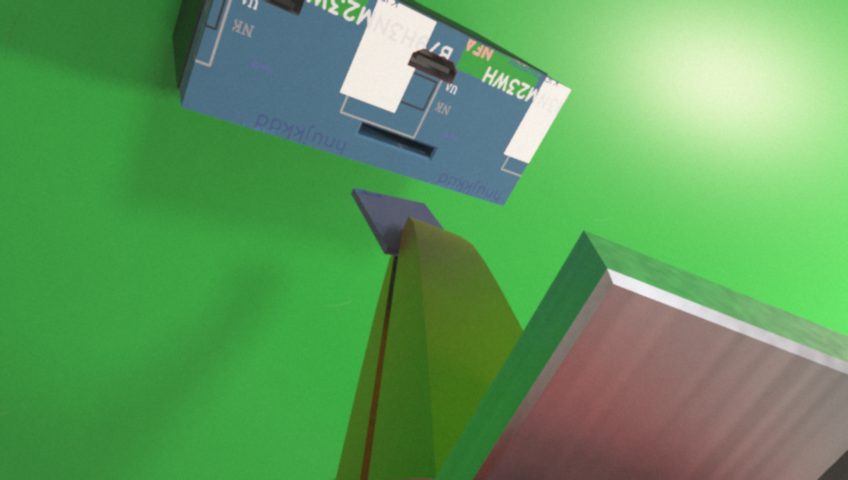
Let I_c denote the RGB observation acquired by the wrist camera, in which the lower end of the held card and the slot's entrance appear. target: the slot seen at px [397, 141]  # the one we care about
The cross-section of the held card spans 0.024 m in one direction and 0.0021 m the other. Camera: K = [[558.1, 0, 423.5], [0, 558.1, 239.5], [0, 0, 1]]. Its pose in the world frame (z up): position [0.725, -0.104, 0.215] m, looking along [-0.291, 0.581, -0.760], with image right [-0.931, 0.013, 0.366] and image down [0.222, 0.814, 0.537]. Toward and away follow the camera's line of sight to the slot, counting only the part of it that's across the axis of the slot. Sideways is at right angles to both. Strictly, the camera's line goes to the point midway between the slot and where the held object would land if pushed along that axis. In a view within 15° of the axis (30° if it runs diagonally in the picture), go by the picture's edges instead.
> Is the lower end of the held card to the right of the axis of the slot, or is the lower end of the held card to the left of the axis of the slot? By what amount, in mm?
left, 12.2 mm

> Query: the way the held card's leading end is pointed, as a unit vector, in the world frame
[-0.01, 0.01, -1.00]

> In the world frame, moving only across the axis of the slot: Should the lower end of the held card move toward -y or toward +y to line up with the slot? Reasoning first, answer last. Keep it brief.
Move to the right ≈ 12.2 mm, along [-0.87, -0.49, 0.00]
Move further from the camera ≈ -9.0 mm, along [-0.49, 0.87, 0.00]
y: 12.2 × -0.49 + -9.0 × 0.87 = -13.8 mm
So: -y

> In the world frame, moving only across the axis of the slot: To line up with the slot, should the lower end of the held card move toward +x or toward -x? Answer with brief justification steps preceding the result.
Move to the right ≈ 12.2 mm, along [-0.87, -0.49, 0.00]
Move further from the camera ≈ -9.0 mm, along [-0.49, 0.87, 0.00]
x: 12.2 × -0.87 + -9.0 × -0.49 = -6.2 mm
So: -x

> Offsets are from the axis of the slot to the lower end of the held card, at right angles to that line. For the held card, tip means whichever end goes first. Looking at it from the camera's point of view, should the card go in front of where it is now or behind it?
front

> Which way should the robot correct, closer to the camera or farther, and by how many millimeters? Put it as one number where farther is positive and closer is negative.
-9.0 mm

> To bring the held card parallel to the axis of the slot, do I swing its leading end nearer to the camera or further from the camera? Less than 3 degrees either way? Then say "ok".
ok

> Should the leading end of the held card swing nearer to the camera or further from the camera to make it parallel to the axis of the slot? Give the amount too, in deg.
nearer, 1 degree

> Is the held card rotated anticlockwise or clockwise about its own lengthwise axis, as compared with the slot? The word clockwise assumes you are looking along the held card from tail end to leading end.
anticlockwise

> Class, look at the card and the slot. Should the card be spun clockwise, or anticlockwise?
clockwise

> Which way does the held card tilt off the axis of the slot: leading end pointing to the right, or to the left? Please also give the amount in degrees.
0 degrees

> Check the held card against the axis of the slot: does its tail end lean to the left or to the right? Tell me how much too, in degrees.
0 degrees

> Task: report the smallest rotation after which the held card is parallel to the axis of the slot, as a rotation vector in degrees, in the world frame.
[-1, 0, 0]

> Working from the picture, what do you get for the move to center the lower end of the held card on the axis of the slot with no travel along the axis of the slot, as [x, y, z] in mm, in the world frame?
[-6.2, -13.8, 0.0]

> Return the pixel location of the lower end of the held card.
[388, 198]

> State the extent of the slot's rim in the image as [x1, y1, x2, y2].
[357, 123, 435, 158]

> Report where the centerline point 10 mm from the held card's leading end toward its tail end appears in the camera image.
[399, 214]

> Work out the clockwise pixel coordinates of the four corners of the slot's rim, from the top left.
[362, 123], [435, 148], [430, 158], [357, 134]

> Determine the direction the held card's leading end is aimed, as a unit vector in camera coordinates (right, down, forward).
[-0.36, -0.53, 0.77]

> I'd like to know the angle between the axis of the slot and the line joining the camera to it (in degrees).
31 degrees

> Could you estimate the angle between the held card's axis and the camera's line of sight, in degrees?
34 degrees

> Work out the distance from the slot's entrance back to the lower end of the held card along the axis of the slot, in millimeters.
7.9 mm

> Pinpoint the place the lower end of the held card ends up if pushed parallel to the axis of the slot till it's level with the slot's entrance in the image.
[380, 186]
